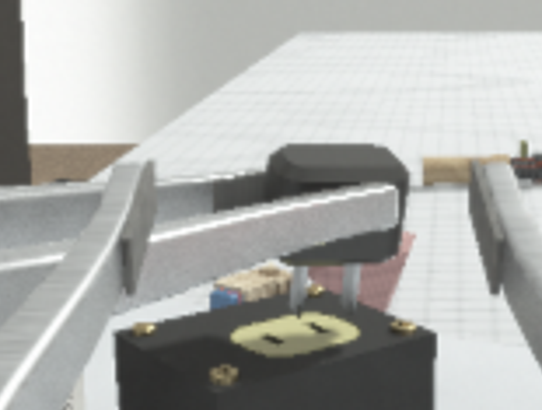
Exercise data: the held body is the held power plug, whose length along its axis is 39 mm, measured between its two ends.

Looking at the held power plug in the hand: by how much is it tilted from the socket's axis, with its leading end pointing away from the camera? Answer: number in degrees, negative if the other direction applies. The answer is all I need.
9
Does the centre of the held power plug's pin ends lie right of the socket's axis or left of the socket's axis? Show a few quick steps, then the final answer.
Leading end at [321, 311], socket at [294, 333]
Gap along the axis ≈ 4.9 mm
Pushed straight in, it lands at [321, 331]
Its miss has a component of 27.0 px right
Scale that way ≈ 4.27 px/mm
Offset = 27.0 / 4.27 = 6.3 mm
=> right
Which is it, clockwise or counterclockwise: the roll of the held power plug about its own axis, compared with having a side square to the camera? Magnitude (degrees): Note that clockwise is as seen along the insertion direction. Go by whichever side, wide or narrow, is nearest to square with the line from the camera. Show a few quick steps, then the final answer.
Across its leading end, its midline runs from [292, 313] to [350, 310]
Square to the camera, that would run from [291, 308] to [351, 315]
So it's rolled about 21° counterclockwise
=> counterclockwise, 21°
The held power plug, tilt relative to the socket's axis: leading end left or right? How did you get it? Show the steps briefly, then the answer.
Leading end at [321, 311]
30 mm back along its center line: [336, 192]
If it were straight, that would be at [319, 186]
The difference has a component of 16.1 px right
At about 4.43 px/mm, that's 16.1 / 4.43 = 3.6 mm
Its upper end leans asin(3.6 / 30) = 7° that way, so its leading end points left
=> left
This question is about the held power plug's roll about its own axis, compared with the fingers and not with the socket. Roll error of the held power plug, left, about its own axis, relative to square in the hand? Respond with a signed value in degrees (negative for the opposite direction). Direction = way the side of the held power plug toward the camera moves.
19
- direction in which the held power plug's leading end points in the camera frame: [-0.11, 0.94, 0.33]
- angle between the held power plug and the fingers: 90°
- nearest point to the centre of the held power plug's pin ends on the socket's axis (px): [294, 313]
